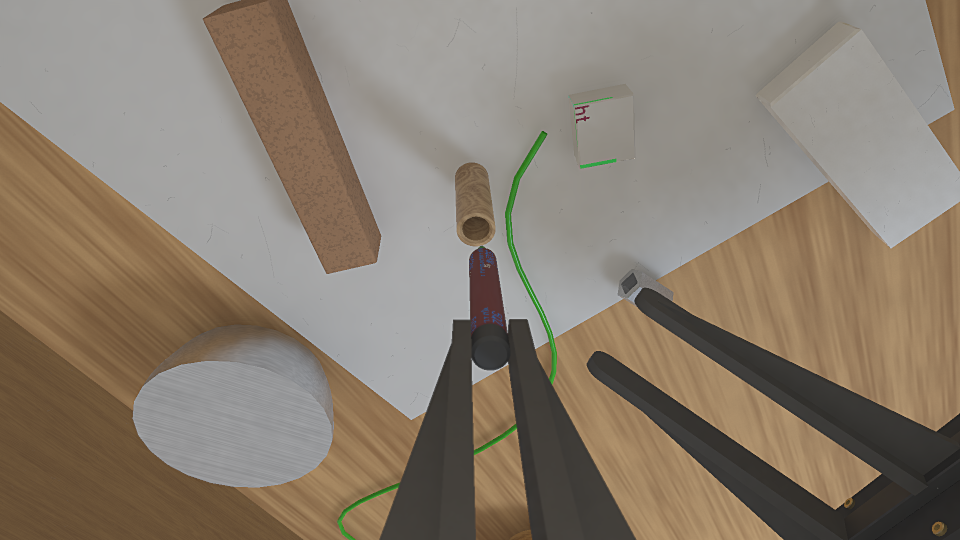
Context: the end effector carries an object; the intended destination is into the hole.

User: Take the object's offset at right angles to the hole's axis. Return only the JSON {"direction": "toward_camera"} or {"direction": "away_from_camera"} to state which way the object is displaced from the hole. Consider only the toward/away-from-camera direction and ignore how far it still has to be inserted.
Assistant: {"direction": "away_from_camera"}
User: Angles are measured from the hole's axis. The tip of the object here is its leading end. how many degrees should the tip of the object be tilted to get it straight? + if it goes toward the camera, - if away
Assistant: +14°
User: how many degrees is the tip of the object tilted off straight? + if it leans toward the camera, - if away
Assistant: -14°
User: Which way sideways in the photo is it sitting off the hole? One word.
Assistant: right
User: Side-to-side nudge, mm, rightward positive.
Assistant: -2 mm
